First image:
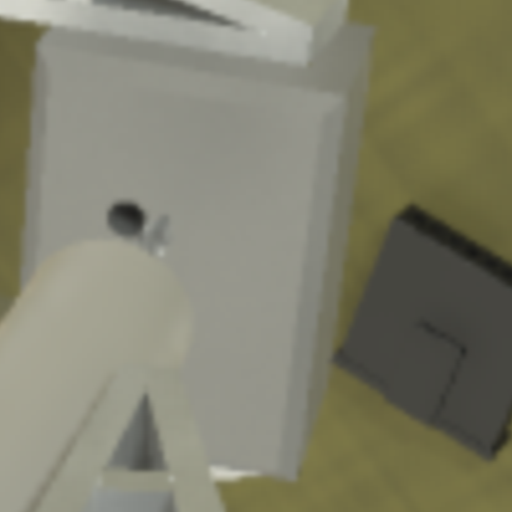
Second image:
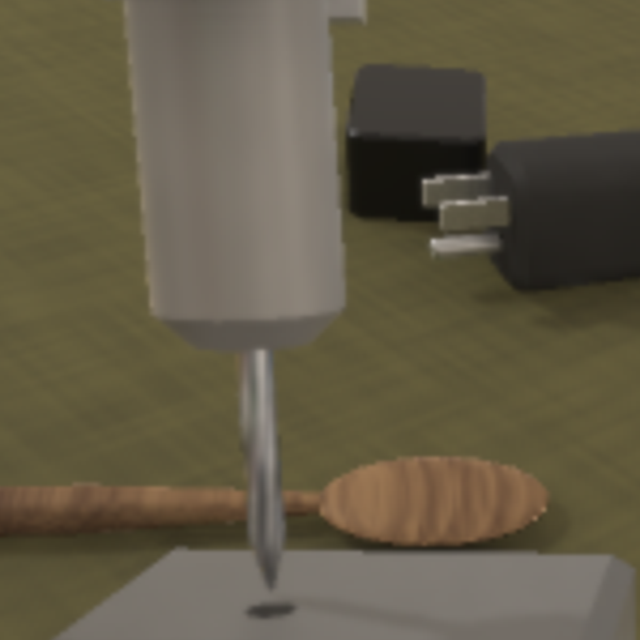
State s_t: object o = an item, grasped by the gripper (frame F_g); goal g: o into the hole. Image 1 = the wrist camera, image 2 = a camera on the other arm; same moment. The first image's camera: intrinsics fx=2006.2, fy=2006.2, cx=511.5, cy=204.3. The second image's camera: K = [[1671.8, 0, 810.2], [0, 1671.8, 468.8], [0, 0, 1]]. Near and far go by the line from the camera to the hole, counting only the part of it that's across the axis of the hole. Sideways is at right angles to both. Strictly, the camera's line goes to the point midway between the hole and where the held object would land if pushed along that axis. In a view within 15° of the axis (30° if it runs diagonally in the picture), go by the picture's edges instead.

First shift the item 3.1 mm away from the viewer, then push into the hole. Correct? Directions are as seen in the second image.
No. That move goes the wrong way. Move the item 3.1 mm toward the viewer. Then push it straight in.
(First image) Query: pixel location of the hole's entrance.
(126, 219)
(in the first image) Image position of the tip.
(167, 217)
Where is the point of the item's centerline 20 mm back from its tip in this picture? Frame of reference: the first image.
(98, 335)
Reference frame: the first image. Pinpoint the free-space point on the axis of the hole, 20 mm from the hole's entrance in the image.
(51, 342)
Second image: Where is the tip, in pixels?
(271, 590)
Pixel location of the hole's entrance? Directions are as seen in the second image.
(270, 610)
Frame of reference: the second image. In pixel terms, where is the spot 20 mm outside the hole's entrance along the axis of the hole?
(251, 274)
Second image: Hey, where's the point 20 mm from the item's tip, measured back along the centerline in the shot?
(246, 263)
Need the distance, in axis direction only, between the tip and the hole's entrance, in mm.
0.3
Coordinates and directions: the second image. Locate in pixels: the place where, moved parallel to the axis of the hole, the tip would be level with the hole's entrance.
(271, 595)
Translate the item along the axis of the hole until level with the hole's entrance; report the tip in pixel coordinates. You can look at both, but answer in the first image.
(168, 215)
